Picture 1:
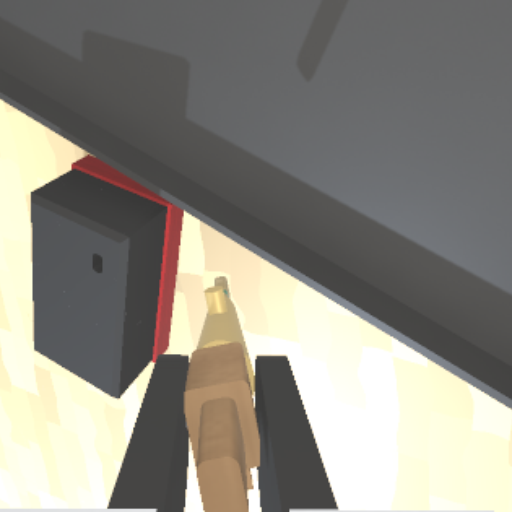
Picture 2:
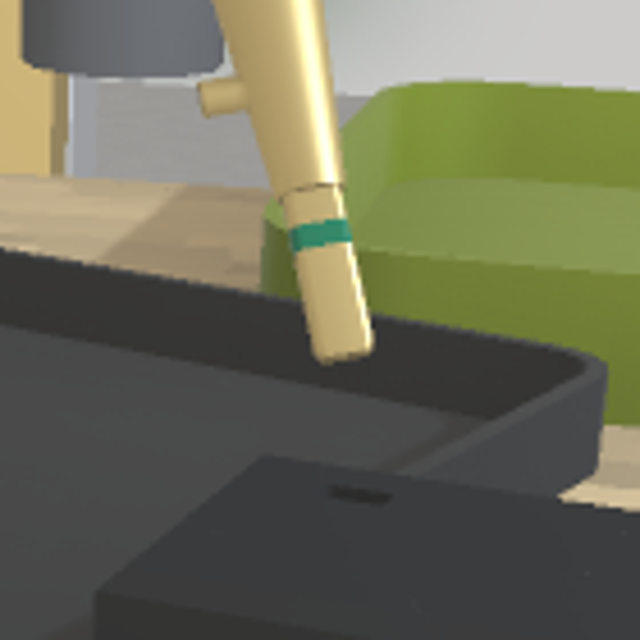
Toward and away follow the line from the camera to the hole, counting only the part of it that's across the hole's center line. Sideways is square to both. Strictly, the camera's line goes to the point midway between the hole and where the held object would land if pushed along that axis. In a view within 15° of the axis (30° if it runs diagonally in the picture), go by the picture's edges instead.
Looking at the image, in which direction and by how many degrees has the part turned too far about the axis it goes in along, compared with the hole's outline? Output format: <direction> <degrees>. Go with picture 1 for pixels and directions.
counterclockwise 24
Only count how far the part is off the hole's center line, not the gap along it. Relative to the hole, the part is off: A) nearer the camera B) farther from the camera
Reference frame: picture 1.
A
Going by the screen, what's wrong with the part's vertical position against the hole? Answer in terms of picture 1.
It's low
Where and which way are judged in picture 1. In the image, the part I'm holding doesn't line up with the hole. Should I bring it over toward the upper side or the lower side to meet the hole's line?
upper
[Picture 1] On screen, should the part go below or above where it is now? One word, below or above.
above
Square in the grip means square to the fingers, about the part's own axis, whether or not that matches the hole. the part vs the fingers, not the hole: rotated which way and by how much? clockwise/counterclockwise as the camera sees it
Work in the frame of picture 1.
counterclockwise, 11°
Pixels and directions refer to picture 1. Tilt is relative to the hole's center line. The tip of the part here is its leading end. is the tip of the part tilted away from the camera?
yes
